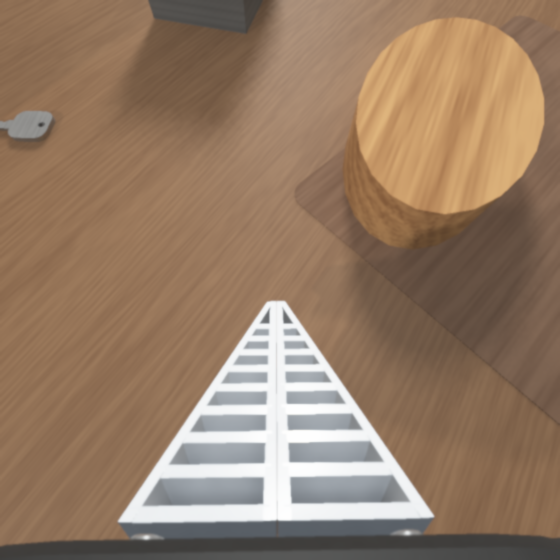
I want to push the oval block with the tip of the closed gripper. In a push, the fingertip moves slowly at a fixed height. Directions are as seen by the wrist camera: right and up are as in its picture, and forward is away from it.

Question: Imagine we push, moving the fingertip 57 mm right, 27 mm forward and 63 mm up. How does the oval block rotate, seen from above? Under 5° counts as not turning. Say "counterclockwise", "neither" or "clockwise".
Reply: neither

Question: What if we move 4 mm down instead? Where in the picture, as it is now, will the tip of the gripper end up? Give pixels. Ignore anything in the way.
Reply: [276, 320]

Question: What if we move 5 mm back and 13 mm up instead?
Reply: [276, 275]
